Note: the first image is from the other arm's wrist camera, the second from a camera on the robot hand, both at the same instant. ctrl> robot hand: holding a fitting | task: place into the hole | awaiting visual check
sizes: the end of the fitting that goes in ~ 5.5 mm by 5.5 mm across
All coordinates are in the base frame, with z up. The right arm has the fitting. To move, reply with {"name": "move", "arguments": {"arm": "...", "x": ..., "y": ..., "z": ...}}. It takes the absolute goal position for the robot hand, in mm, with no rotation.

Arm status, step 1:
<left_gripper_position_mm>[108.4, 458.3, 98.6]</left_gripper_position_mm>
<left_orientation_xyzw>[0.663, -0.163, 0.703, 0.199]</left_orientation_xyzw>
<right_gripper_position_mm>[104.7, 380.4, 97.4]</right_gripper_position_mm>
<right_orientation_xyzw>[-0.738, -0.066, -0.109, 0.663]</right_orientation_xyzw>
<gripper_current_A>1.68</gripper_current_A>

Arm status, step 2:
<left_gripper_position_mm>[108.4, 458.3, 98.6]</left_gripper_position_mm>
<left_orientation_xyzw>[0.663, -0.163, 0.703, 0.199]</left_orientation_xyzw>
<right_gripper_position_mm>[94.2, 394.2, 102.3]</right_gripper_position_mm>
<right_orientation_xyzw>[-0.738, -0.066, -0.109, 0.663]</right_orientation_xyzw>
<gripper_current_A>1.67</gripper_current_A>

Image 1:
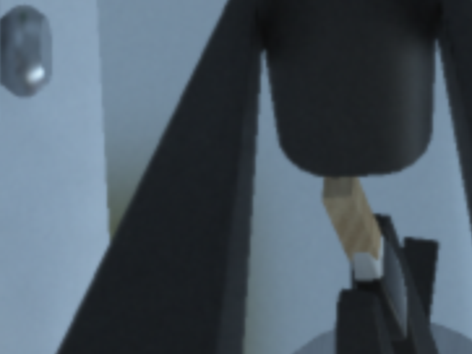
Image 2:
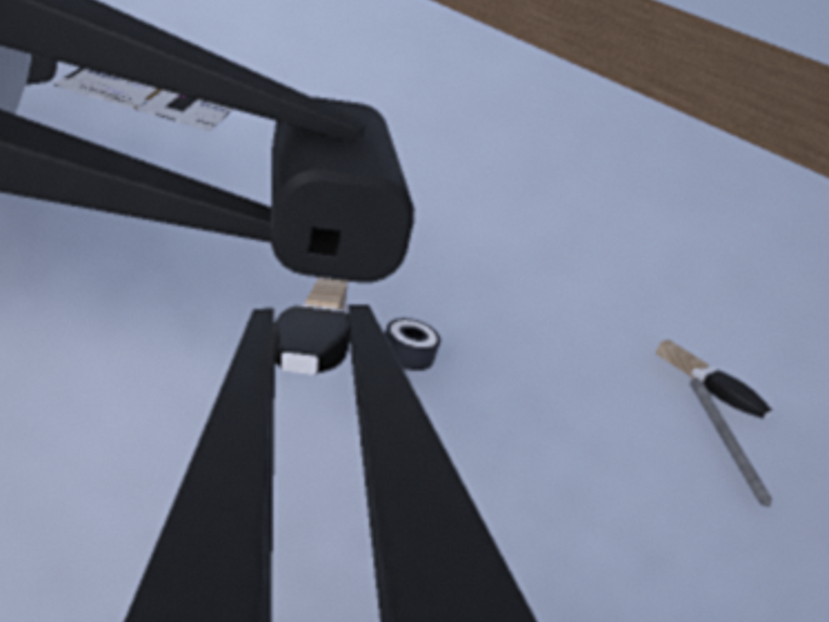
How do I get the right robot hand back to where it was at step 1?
{"name": "move", "arguments": {"arm": "right", "x": 104.7, "y": 380.4, "z": 97.4}}
